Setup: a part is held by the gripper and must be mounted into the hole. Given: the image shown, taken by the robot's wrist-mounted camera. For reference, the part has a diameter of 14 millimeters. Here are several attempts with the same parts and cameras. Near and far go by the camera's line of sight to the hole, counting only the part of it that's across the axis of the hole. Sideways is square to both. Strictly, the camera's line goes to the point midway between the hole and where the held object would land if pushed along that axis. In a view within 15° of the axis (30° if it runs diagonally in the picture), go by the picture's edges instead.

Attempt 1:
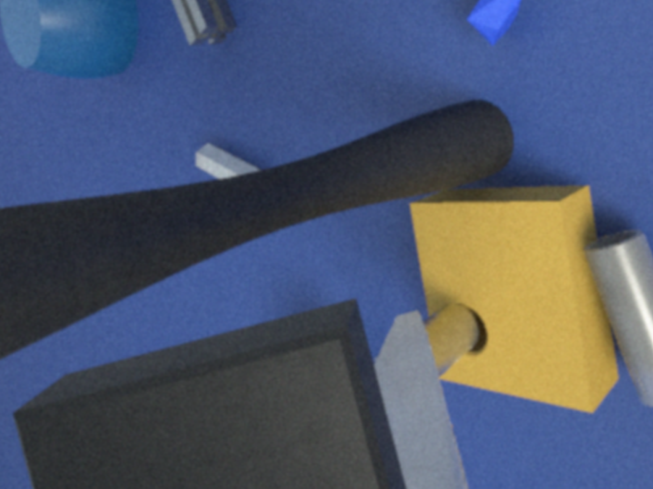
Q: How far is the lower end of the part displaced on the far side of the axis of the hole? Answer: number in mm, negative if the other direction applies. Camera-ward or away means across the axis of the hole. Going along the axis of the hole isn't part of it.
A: 1
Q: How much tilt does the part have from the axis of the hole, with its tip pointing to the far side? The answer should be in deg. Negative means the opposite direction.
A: 2
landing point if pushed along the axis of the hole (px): (460, 324)
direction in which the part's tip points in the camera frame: [0.57, -0.15, 0.81]

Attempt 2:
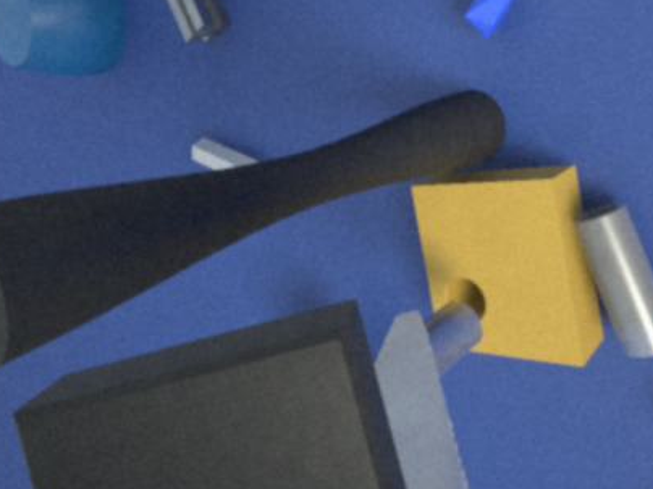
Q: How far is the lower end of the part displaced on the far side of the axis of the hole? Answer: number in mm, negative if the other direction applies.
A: -8
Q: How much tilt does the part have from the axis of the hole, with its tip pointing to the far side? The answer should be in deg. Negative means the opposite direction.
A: -12
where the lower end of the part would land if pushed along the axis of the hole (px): (490, 299)
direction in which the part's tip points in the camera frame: [0.68, -0.27, 0.68]

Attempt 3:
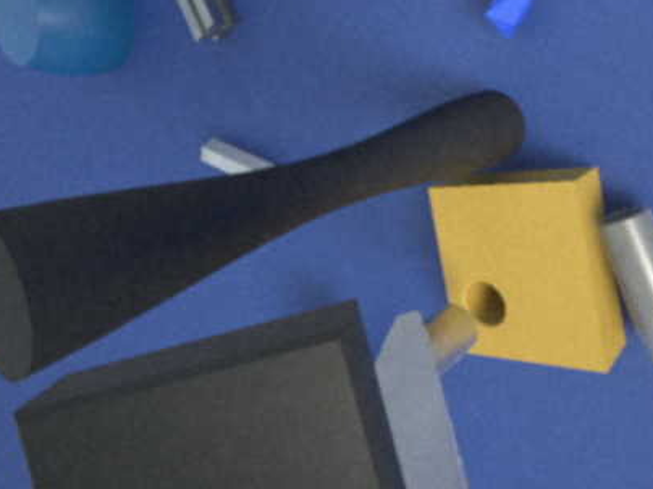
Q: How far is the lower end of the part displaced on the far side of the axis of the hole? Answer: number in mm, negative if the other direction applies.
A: 0
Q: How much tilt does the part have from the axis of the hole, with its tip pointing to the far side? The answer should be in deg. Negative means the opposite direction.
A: 0
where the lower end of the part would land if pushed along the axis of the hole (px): (483, 304)
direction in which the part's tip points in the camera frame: [0.57, -0.15, 0.81]

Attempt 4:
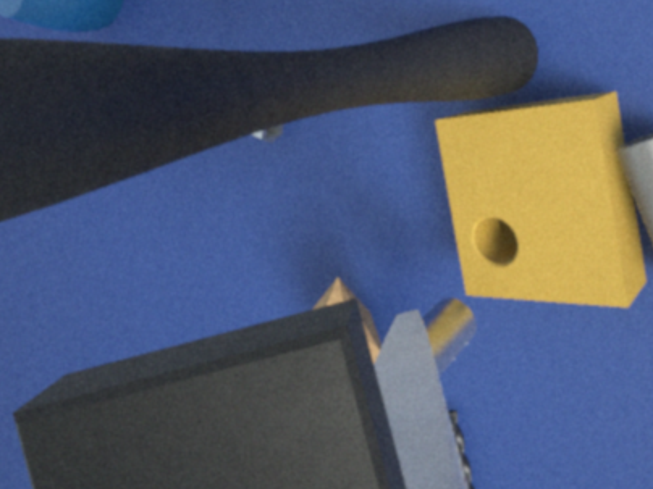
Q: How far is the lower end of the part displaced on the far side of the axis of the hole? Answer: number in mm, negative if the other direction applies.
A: 20
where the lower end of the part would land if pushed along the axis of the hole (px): (473, 303)
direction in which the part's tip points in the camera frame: [0.54, -0.26, 0.80]

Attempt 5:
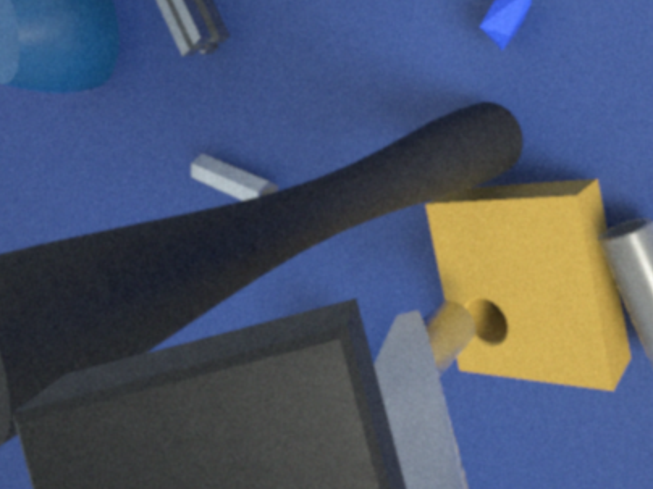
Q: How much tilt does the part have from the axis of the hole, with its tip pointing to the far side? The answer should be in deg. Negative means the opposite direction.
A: 1
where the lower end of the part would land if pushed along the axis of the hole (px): (472, 305)
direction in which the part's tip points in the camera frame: [0.51, -0.19, 0.84]

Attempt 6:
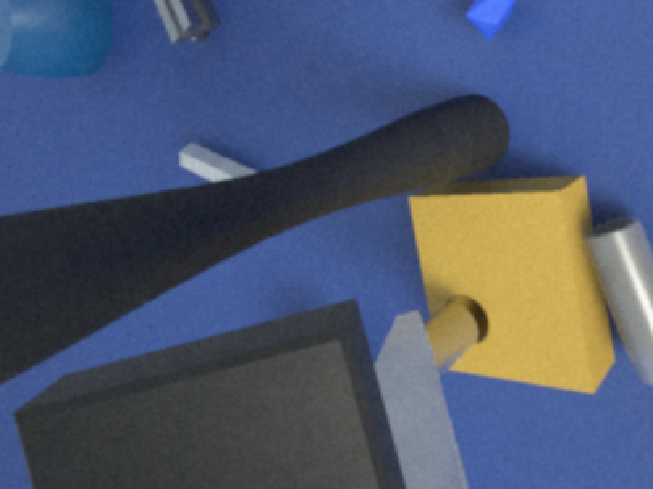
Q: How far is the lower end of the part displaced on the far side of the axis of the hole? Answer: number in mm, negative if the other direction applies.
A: 0
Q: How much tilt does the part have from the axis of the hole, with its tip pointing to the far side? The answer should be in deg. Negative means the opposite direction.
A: 0
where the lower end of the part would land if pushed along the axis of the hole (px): (466, 319)
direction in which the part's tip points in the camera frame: [0.57, -0.15, 0.81]

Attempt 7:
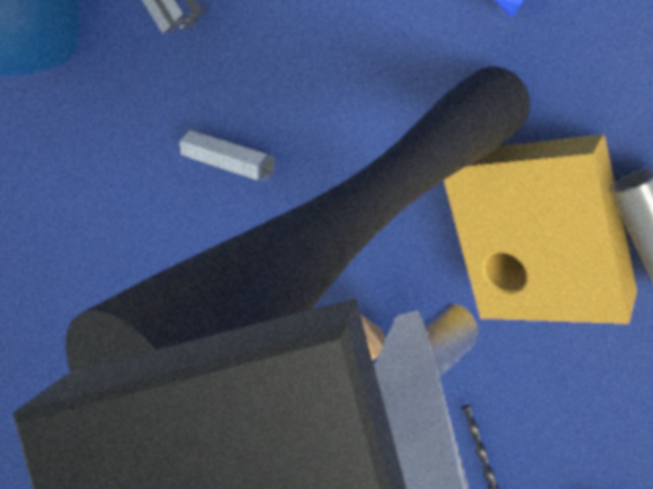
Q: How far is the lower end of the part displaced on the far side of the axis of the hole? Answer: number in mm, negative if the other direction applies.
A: 4
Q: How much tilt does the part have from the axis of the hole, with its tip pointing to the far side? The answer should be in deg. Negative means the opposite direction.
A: 2
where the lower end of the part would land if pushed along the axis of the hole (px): (491, 275)
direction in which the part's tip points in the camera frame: [0.57, -0.15, 0.81]

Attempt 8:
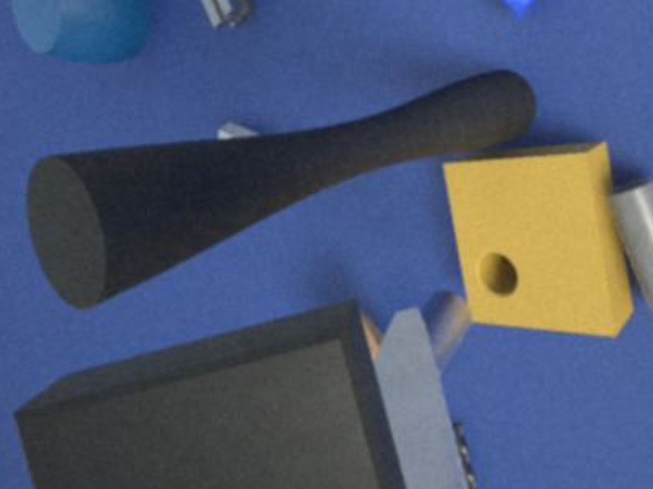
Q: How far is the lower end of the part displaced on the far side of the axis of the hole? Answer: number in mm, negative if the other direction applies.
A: 2
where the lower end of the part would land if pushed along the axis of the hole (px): (493, 276)
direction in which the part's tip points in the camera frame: [0.46, -0.37, 0.81]
